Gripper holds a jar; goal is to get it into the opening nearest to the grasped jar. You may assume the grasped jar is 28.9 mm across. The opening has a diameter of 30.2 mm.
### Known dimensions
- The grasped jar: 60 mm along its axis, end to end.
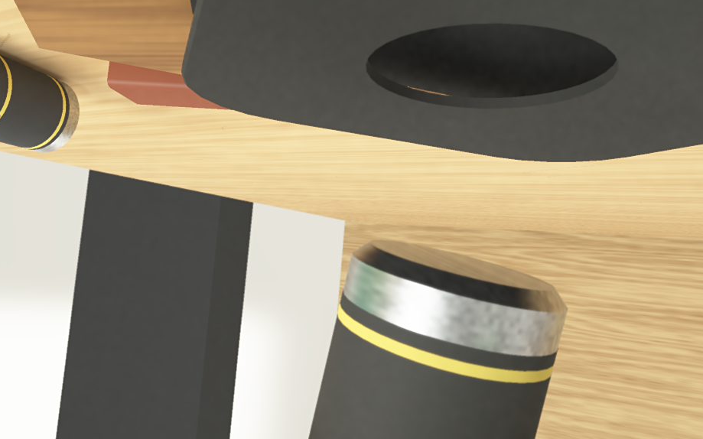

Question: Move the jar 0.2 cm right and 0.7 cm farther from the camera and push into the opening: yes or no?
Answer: No. That move goes the wrong way. Tilt the jar's tail end 9.9° right and 6.3° closer to the camera, pivoting on its leading end. Shift the jar 0.2 cm right and 0.7 cm closer to the camera. Then slide it straight in.
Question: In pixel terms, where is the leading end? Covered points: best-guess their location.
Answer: (459, 262)
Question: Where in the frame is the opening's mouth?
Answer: (485, 74)
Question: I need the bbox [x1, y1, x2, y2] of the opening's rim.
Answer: [365, 23, 617, 108]
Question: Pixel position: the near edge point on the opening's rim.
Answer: (490, 23)
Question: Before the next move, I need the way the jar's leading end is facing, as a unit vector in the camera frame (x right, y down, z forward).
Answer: [0.23, -0.97, -0.05]
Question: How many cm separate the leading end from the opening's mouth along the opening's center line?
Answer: 2.4 cm
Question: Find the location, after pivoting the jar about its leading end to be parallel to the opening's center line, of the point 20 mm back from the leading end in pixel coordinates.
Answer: (449, 415)
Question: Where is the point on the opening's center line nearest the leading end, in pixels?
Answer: (473, 263)
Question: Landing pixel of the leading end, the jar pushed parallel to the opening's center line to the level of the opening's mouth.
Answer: (470, 91)
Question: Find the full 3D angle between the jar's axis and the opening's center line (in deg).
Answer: 11.7°
